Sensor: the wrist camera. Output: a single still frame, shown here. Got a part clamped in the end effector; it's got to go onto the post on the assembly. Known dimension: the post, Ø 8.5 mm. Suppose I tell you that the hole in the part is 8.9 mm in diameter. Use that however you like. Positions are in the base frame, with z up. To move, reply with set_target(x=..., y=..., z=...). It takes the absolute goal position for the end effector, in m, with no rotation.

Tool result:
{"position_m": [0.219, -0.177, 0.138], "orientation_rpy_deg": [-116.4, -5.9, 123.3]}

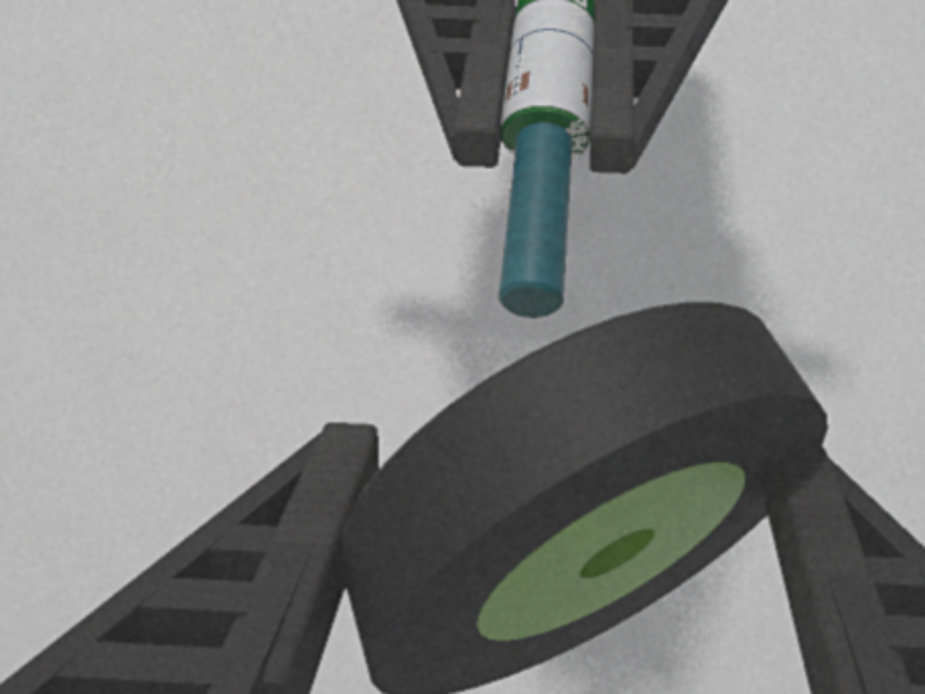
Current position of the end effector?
[0.219, -0.177, 0.138]
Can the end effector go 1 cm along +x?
set_target(x=0.229, y=-0.177, z=0.138)
